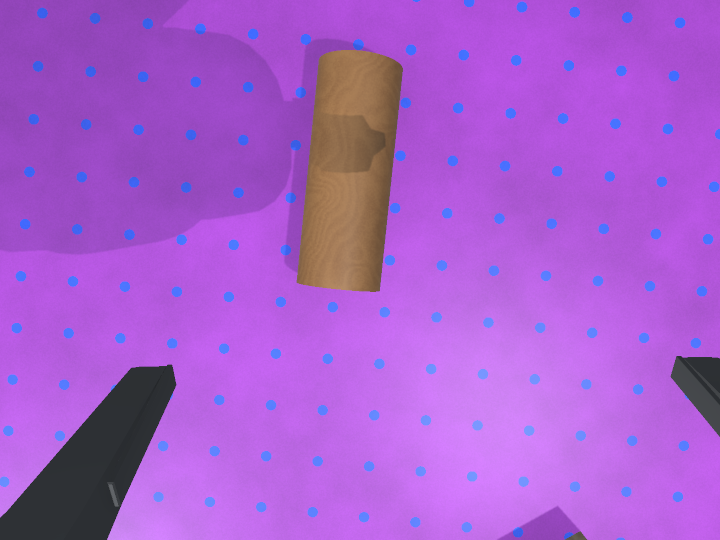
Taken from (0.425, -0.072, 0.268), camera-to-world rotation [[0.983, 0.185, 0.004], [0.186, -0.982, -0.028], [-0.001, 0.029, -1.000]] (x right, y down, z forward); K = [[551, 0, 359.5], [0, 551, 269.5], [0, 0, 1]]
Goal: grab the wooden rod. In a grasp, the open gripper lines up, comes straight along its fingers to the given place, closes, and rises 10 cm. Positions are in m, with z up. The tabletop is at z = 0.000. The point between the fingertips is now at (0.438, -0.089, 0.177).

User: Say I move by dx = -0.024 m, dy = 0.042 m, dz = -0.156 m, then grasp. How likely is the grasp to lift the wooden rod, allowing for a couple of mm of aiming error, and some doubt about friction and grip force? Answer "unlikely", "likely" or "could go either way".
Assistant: likely

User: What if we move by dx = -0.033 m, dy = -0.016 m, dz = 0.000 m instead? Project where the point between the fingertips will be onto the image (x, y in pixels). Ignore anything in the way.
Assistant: (208, 426)

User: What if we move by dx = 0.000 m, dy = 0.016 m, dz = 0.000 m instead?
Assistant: (441, 275)
